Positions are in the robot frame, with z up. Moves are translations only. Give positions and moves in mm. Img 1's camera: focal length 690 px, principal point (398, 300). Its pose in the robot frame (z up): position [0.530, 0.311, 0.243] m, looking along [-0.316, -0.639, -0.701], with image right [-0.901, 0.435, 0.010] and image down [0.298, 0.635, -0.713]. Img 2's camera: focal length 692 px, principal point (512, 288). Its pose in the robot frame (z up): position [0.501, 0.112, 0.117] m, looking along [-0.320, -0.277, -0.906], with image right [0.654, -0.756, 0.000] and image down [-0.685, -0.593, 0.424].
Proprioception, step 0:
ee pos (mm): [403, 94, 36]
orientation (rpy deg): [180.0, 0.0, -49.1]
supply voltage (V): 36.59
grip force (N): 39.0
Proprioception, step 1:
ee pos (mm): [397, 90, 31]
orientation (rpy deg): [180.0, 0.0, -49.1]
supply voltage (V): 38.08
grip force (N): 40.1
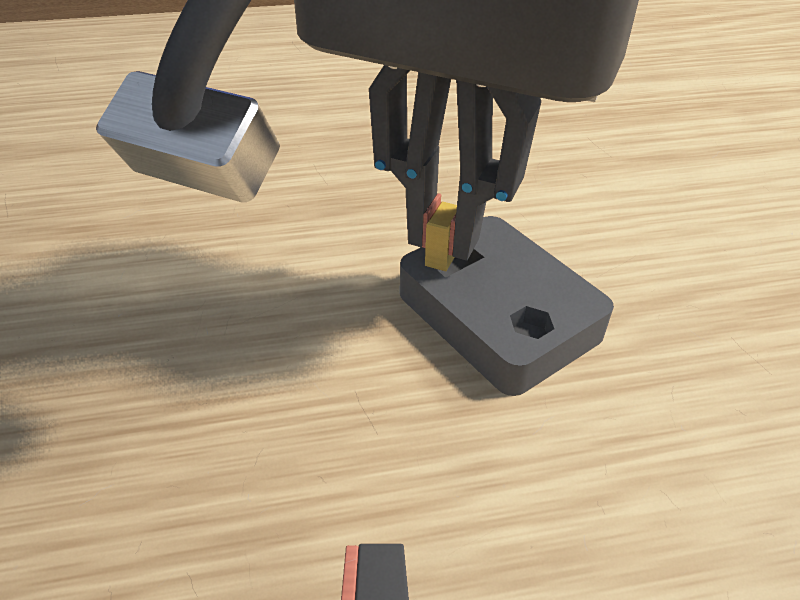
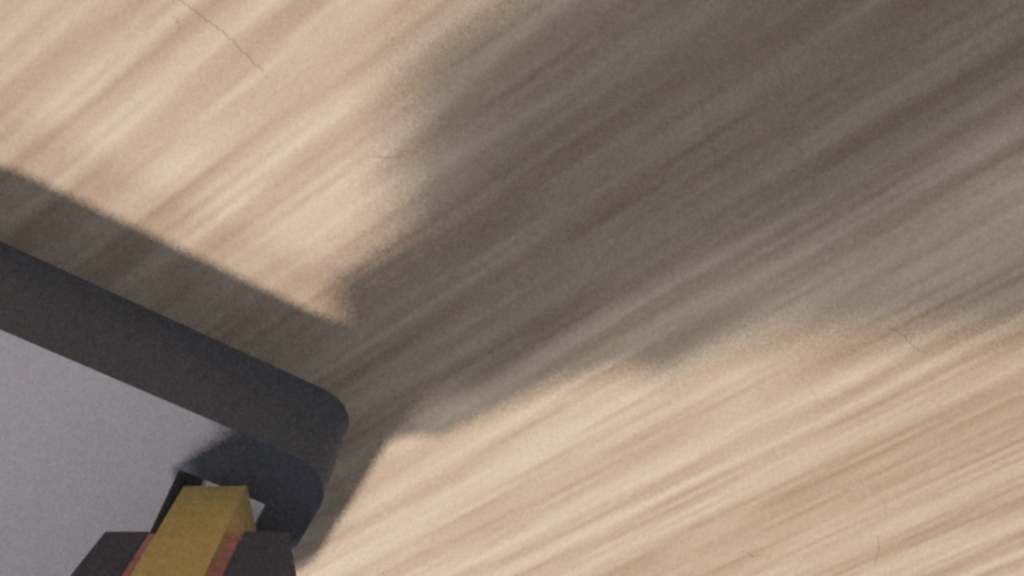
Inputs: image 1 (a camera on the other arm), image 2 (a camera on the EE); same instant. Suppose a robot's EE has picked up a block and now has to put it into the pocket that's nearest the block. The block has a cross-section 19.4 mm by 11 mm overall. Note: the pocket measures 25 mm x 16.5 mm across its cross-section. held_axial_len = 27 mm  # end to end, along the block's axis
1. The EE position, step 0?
[403, 94, 36]
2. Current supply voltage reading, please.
38.08 V
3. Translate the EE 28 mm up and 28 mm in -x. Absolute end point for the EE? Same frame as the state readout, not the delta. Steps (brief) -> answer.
Now at [397, 90, 31]
Move by [-28, 0, 28]
x: 397 - 28 = 369
y: 90 + 0 = 90
z: 31 + 28 = 59
Answer: [369, 90, 59]
